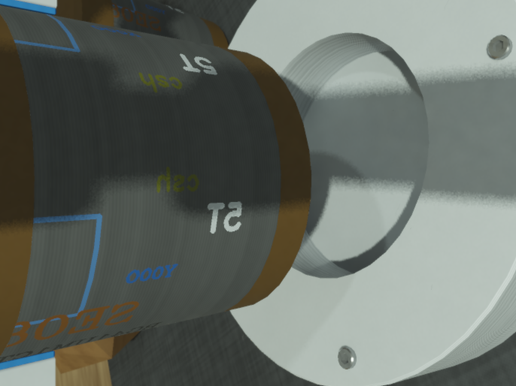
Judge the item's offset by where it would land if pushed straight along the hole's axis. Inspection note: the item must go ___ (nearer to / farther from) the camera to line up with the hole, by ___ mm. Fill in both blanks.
Nearer to, 1.9 mm
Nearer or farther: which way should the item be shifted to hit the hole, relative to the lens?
Nearer
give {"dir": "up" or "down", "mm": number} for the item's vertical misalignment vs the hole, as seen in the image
{"dir": "down", "mm": 10.4}
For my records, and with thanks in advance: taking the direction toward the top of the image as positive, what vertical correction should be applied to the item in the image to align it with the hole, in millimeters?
+10.4 mm
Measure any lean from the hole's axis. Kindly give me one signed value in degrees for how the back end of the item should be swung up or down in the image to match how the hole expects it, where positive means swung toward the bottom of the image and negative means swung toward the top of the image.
-6°
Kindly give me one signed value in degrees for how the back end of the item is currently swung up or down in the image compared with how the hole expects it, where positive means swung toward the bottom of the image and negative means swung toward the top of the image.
+6°
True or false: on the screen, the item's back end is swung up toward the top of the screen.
False
